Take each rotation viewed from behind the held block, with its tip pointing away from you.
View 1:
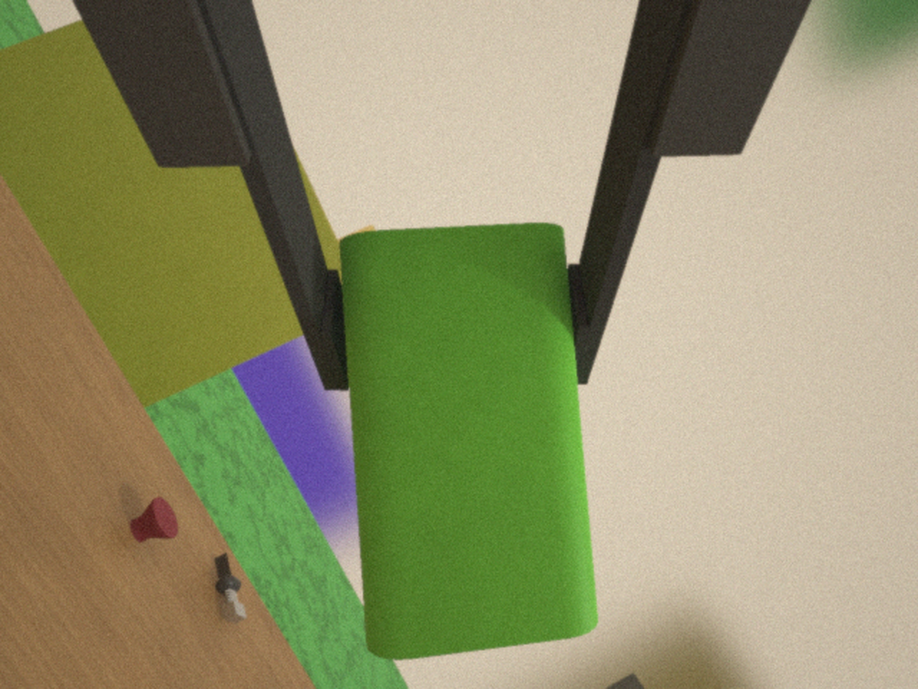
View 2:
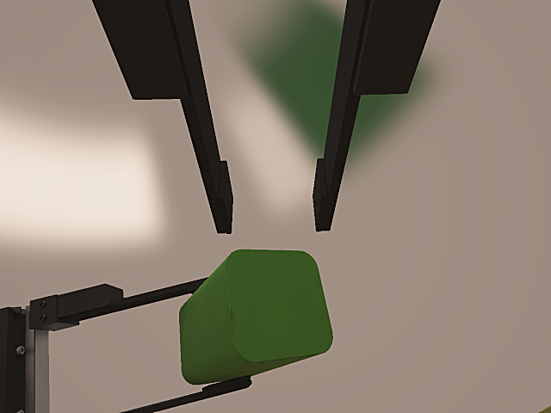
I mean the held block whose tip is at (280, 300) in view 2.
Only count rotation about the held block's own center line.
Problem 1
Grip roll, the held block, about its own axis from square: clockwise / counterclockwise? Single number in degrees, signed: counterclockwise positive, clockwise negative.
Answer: +6
